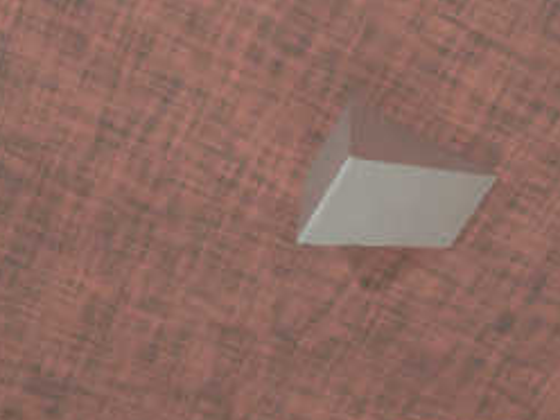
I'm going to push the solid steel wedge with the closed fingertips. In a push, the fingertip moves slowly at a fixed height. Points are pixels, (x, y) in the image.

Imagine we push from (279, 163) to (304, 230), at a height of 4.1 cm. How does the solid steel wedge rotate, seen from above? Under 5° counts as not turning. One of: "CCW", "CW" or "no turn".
CCW
